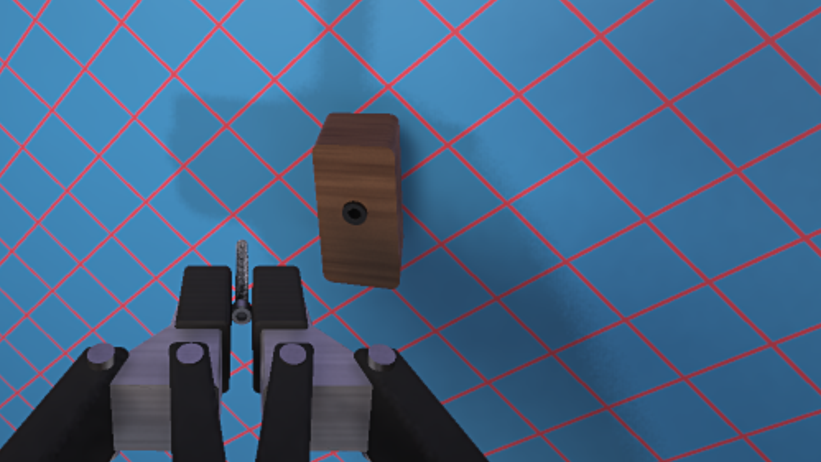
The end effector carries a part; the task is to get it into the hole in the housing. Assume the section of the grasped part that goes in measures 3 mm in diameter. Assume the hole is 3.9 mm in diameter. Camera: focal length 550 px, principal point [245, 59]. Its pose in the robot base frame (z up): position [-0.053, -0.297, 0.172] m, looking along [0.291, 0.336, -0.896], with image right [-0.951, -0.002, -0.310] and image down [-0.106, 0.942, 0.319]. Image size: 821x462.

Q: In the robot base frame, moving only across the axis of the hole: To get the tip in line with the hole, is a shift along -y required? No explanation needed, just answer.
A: No
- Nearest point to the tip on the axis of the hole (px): [331, 313]
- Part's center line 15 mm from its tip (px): [241, 282]
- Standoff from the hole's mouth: 43.7 mm

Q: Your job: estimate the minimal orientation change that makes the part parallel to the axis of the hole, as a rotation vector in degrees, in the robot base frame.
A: [-5, 18, 0]

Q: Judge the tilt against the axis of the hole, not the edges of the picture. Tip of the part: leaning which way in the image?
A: Left

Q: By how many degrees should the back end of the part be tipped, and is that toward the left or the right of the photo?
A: 16°, toward the left.

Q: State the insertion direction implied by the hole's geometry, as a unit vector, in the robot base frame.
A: [0.00, 0.00, -1.00]
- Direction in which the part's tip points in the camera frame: [0.00, -0.25, 0.97]
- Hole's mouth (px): [354, 214]
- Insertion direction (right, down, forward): [0.31, -0.32, 0.90]

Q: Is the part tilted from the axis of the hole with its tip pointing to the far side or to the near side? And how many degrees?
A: 9° to the far side
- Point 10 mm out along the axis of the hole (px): [349, 233]
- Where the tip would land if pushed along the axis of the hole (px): [284, 161]
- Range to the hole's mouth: 18.8 cm

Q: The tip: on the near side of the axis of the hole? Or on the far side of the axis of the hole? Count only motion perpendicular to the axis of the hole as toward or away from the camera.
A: Near side

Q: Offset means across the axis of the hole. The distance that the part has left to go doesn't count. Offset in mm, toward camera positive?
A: 9.1 mm
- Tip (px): [242, 244]
